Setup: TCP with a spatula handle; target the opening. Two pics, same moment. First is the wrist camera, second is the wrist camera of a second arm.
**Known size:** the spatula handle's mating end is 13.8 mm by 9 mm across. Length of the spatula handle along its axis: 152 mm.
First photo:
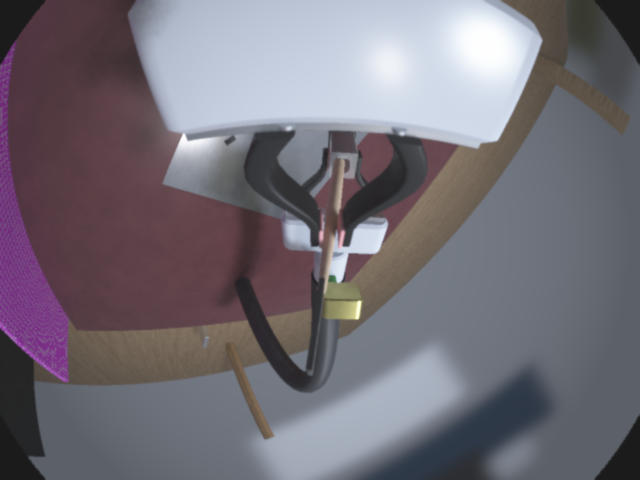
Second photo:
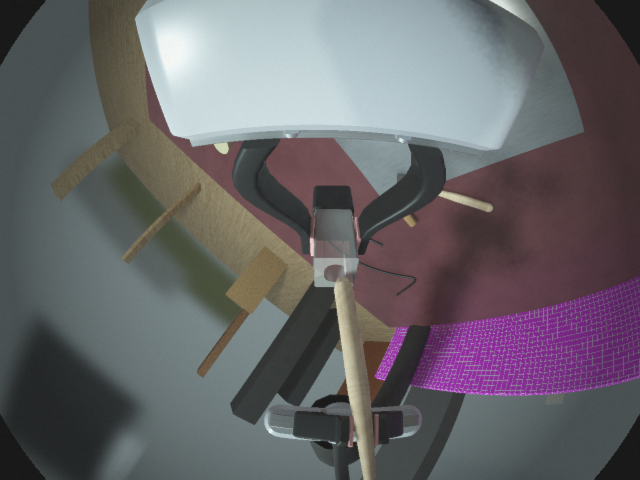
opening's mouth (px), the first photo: (343, 166)
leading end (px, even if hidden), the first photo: (339, 162)
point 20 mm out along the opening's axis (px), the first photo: (344, 181)
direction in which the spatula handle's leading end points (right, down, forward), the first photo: [0.13, -0.78, 0.61]
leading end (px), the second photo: (341, 280)
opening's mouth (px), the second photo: (335, 273)
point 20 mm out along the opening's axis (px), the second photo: (336, 308)
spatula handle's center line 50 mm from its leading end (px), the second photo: (356, 375)
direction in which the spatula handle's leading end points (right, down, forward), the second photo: [-0.09, -0.78, 0.62]
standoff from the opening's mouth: 1.5 mm
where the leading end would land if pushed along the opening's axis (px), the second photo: (341, 278)
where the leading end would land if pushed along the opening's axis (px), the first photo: (339, 161)
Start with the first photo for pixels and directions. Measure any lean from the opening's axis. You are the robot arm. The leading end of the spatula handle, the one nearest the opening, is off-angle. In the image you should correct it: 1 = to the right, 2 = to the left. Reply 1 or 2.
2
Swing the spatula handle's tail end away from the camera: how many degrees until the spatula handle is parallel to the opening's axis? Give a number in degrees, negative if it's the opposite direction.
5
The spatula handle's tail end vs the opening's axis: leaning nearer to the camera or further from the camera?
nearer
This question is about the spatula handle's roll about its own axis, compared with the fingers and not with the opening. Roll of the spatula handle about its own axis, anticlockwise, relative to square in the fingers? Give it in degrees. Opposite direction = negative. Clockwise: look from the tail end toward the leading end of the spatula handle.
0
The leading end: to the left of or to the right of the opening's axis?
left
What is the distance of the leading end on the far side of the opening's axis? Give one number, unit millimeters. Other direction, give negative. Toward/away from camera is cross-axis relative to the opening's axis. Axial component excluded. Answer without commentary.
-5.0
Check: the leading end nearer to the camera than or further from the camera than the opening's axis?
nearer
